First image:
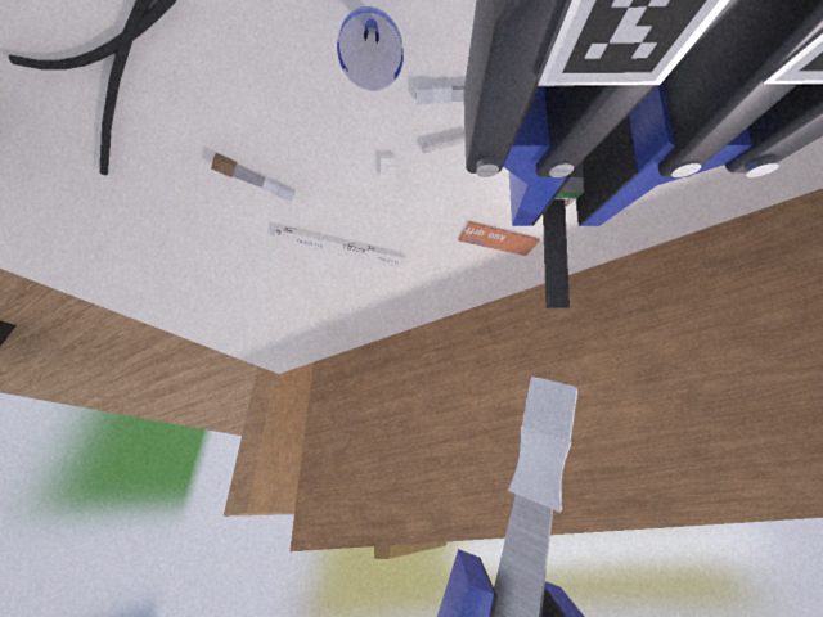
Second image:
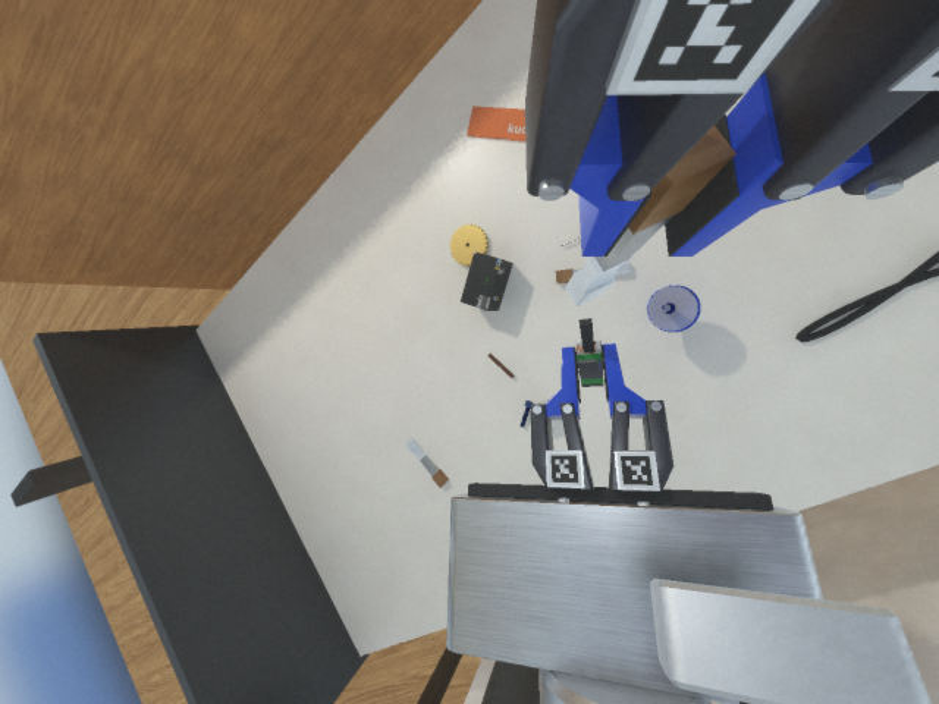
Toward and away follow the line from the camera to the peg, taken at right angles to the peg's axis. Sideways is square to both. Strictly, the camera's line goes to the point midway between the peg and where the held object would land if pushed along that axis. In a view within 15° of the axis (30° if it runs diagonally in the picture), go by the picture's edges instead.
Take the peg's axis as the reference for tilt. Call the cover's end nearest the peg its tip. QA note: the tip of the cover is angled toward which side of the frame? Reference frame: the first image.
Right
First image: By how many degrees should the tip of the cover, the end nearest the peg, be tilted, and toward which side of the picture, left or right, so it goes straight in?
11° to the left
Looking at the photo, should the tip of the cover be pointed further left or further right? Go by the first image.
It should be pointed further left.
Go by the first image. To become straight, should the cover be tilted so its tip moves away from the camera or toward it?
It should be tilted so its tip moves toward the camera.
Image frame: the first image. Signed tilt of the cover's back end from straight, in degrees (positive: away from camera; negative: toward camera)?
-18°
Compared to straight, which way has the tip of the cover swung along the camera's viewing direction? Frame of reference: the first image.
Away from the camera
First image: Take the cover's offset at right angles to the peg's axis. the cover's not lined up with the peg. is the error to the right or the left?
to the left
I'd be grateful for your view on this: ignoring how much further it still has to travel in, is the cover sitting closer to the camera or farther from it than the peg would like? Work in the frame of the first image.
farther
